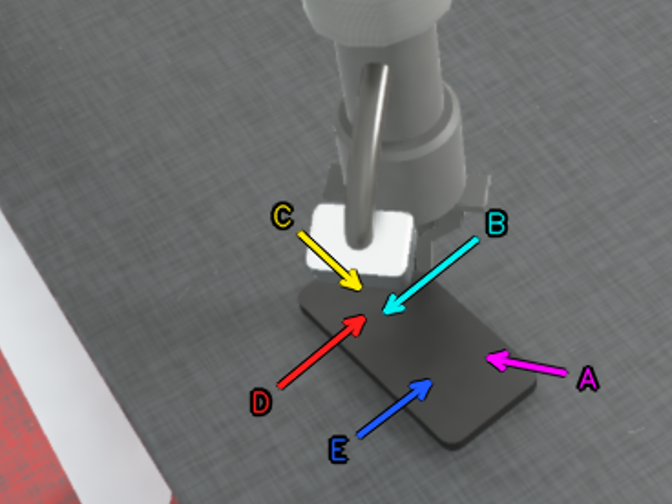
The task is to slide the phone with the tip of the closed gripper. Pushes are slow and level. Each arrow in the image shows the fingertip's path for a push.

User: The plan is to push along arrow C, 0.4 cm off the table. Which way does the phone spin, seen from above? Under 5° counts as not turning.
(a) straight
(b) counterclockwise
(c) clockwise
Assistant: a
